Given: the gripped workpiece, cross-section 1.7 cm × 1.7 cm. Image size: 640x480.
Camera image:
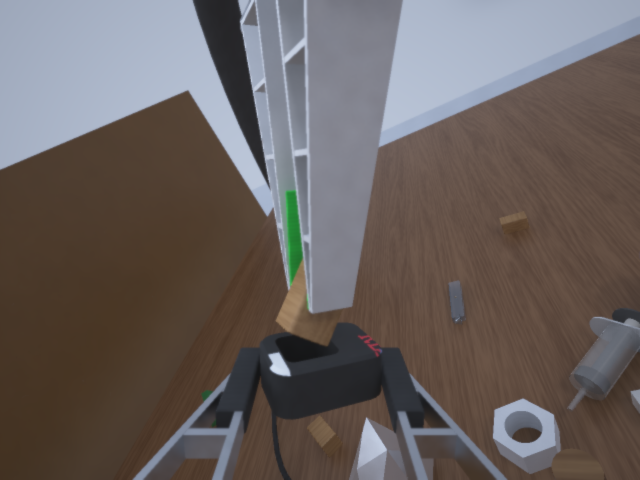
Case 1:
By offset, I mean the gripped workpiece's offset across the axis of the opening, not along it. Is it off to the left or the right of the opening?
left

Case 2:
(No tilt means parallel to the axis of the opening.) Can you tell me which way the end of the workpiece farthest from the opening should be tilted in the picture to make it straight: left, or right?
Left

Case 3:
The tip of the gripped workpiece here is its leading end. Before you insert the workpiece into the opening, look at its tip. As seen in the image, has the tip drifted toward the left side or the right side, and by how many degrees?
The left side, 25 degrees

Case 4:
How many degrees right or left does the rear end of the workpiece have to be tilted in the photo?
25° left.

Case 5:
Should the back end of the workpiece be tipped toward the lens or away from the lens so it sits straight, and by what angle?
Toward the lens, 18°

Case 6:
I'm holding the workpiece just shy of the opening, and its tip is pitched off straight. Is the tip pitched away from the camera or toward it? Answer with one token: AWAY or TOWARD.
TOWARD

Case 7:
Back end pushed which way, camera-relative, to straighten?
Toward the camera.
